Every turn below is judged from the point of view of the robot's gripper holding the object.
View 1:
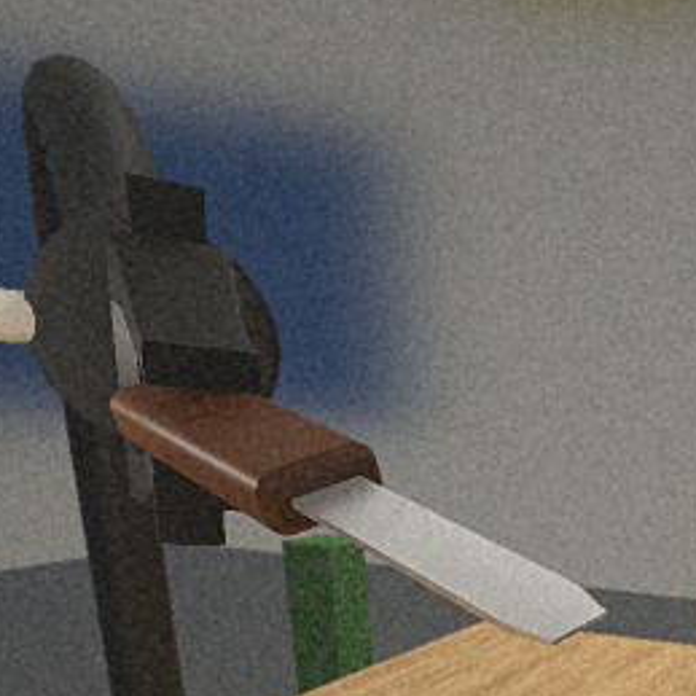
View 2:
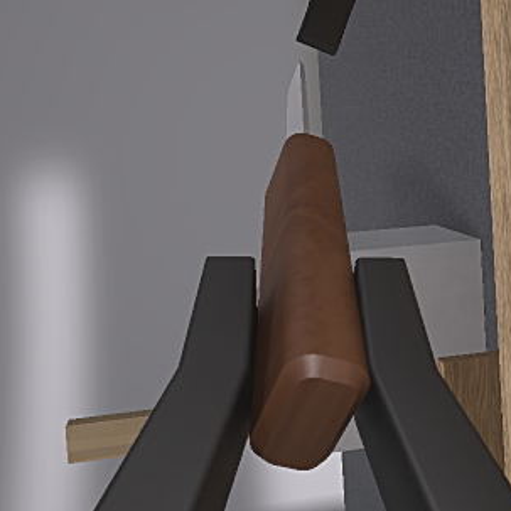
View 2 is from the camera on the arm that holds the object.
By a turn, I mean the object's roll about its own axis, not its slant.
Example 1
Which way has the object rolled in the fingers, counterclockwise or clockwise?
clockwise
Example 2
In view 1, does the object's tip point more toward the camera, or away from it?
toward
